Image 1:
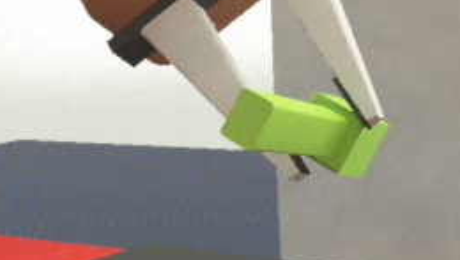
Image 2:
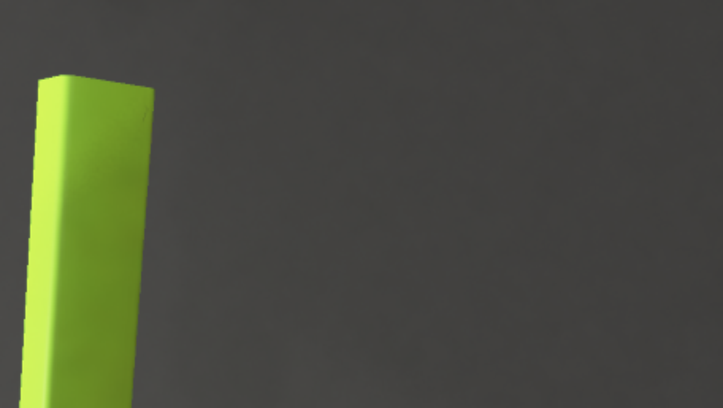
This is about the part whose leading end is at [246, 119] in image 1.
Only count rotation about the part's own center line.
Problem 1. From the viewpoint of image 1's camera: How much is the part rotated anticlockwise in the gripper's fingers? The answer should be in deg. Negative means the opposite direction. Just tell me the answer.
+24

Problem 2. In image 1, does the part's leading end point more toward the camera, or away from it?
toward

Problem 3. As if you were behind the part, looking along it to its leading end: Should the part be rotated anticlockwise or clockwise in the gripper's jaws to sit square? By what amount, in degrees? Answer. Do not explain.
anticlockwise, 24°
